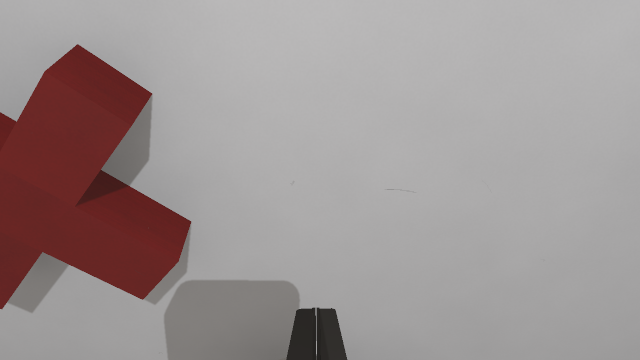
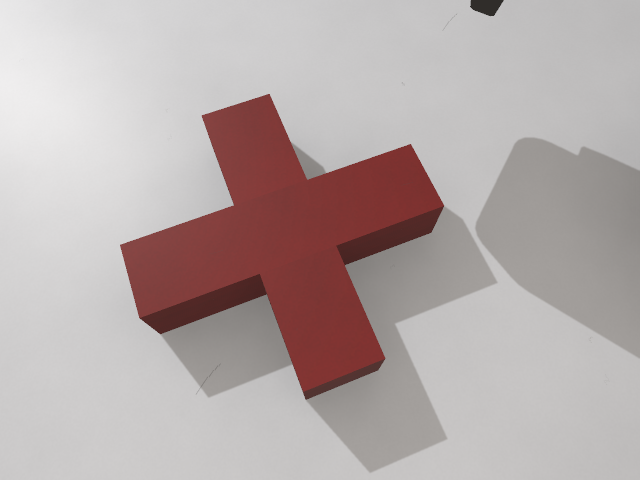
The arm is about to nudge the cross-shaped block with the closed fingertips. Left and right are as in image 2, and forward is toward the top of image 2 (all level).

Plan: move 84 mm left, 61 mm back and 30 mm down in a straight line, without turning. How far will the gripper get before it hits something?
About 79 mm
